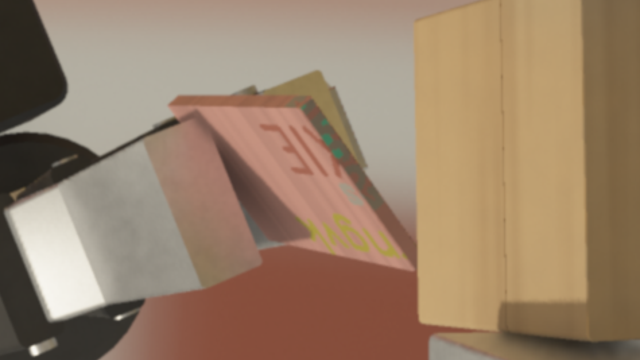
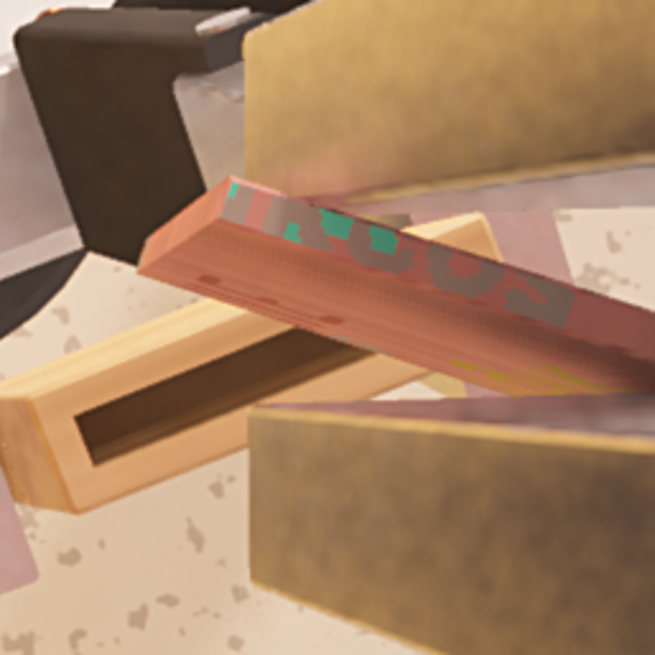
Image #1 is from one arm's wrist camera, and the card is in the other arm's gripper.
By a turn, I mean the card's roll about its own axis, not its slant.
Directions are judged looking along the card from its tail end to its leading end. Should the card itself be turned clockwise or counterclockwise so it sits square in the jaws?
counterclockwise
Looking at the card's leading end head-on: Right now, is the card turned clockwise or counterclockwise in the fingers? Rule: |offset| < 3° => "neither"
counterclockwise
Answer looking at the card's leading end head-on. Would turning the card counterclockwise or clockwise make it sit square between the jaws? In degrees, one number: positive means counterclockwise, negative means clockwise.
-20
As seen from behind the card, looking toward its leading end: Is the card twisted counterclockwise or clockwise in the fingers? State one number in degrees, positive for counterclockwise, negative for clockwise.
-20
